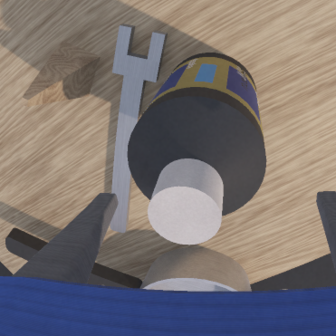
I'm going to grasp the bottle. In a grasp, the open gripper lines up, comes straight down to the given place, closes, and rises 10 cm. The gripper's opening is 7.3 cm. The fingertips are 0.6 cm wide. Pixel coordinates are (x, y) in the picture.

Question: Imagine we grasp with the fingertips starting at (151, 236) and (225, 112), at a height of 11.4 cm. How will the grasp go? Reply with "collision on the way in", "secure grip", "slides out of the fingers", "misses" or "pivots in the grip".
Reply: secure grip
